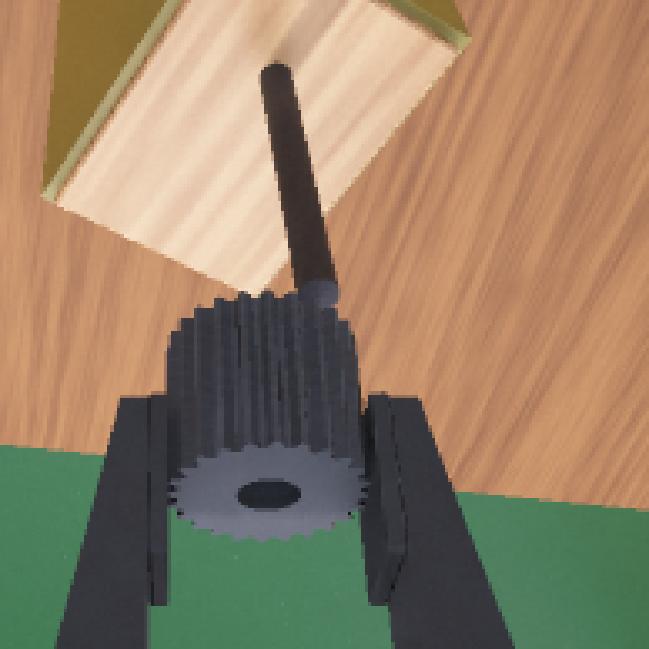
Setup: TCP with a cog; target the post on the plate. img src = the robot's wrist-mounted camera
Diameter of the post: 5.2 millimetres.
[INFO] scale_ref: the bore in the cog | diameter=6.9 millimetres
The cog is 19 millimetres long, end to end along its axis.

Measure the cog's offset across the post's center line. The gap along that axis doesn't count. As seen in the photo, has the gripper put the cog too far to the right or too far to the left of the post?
It has put it too far to the left.

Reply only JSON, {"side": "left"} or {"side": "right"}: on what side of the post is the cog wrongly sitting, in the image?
{"side": "left"}

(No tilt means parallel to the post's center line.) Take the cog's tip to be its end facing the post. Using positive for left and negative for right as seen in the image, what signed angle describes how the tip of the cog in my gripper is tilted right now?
-4.0°

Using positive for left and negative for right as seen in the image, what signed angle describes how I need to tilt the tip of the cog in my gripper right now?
4.0°

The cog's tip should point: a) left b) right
a

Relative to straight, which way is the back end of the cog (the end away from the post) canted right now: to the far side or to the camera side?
Far side

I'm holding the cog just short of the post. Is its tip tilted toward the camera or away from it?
Toward the camera.
